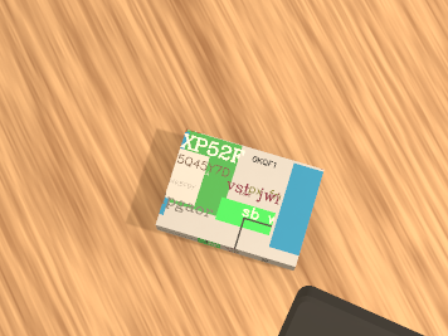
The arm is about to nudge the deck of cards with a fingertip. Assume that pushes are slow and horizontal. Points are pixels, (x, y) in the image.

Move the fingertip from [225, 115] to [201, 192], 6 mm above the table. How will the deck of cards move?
It slides, and turns counterclockwise by about 40° (seen from above).
